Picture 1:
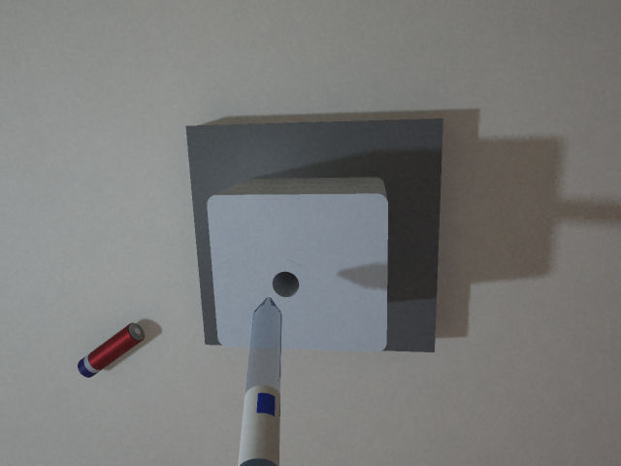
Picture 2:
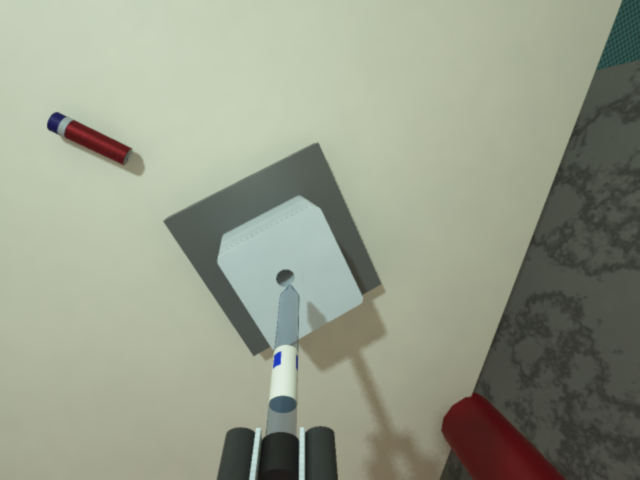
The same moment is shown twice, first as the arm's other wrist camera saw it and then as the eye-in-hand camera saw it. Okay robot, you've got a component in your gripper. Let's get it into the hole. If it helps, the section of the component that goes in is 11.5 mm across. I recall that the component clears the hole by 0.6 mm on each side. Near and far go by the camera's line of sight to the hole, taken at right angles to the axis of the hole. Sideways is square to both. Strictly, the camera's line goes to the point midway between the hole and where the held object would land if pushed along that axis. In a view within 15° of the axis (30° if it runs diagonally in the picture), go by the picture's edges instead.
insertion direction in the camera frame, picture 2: [-0.24, -0.25, 0.94]
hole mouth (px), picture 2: [285, 278]
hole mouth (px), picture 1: [285, 284]
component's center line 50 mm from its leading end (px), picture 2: [286, 352]
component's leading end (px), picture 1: [268, 299]
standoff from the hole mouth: 23.0 mm
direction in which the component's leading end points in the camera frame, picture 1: [-0.04, -0.50, 0.87]
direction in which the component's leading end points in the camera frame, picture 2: [-0.04, -0.50, 0.87]

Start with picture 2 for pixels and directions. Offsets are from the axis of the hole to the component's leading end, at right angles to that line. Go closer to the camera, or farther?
Farther.

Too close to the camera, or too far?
Too close.

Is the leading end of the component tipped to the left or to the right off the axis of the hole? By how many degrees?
right, 15.0°

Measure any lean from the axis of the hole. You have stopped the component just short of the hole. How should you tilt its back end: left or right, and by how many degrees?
Right, 15.0°
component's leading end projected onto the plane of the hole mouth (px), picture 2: [285, 273]

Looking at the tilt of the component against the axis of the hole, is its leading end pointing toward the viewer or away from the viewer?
toward

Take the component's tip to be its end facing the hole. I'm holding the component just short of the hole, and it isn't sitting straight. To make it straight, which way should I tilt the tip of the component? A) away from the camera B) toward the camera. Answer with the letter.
A
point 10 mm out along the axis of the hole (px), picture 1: [281, 292]
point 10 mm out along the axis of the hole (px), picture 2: [287, 283]
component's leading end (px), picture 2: [290, 286]
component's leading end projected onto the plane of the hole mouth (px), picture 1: [278, 281]

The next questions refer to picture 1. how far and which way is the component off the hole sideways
3.4 mm left

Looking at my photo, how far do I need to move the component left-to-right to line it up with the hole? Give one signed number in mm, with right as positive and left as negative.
+3.4 mm
